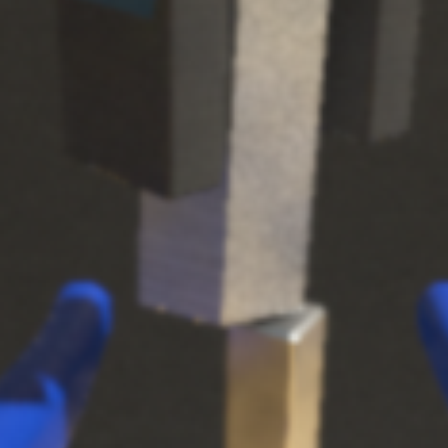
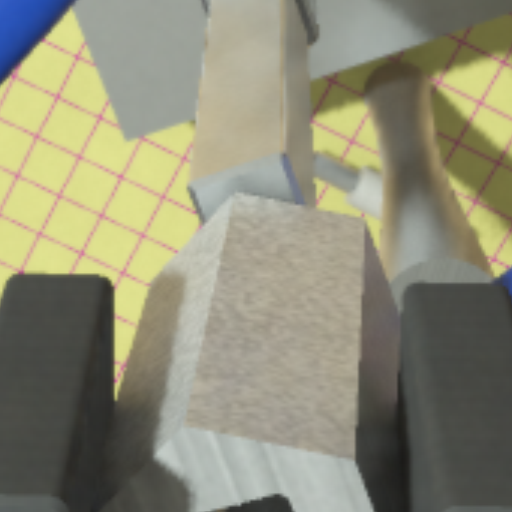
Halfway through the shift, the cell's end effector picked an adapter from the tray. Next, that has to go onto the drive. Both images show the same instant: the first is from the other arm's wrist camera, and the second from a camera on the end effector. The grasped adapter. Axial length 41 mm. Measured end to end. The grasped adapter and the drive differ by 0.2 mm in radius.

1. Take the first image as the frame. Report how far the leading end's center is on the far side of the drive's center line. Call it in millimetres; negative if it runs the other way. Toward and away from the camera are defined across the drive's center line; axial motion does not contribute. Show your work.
The first image: leading end at (219, 290), drive at (276, 312)
The second image: leading end at (278, 305), drive at (252, 216)
Let g be the gap along the axis, d the offset away from the first image's camera, and s the offset to the right in the first image
s ≈ -7.4 mm
In the first image it looks 2.6 mm out along the axis: 0.89 g + 0.45 d + 0.01 s = 2.6
In the second image it looks 2.6 mm across the axis (right is positive): -0.67 d - 0.74 s = 2.6
Solving: g = 0.8 mm, d = 4.3 mm
Final answer: 4.3
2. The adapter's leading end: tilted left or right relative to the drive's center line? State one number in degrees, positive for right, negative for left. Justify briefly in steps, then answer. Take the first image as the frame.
Leading end at (219, 290)
30 mm back along its center line: (231, 56)
If it were straight, that would be at (223, 59)
The difference has a component of 7.3 px right
At about 8.47 px/mm, that's 7.3 / 8.47 = 0.9 mm
Its tail end leans asin(0.9 / 30) = 2° that way, so its leading end points left
Final answer: -2
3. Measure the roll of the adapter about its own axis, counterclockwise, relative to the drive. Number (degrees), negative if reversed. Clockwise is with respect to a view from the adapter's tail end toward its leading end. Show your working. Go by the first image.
Across its leading end, its midline runs from (146, 272) to (296, 309)
Matched to the drive, that would run from (146, 272) to (296, 309)
So it's rolled about 0°
Final answer: 0
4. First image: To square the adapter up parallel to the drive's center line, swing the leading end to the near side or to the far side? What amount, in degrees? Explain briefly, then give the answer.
If it were straight, the adapter would be seen about 64° from end-on
It's seen about 68° from end-on
Its tail end leans 68 - 64 = 4° to the far side, so its leading end points to the near side
Final answer: far side, 4°
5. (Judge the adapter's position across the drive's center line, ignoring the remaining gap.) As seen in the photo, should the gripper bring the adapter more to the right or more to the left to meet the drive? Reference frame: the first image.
It should bring it more to the right.
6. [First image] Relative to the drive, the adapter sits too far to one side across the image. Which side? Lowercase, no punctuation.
left
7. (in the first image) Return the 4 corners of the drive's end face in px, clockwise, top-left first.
(233, 317), (262, 293), (319, 307), (292, 333)
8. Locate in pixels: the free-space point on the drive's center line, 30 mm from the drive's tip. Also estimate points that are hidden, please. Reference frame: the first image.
(287, 78)
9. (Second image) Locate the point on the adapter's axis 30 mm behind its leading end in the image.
(253, 482)
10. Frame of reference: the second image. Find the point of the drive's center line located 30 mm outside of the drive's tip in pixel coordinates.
(247, 369)
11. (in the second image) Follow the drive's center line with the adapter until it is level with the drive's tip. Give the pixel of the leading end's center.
(278, 301)
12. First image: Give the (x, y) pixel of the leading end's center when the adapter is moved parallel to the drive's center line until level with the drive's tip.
(219, 295)
